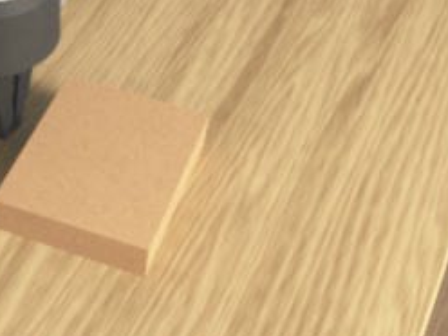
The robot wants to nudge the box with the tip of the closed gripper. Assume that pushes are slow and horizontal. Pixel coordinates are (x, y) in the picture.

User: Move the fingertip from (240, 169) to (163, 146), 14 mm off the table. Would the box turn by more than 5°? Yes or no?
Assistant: Yes
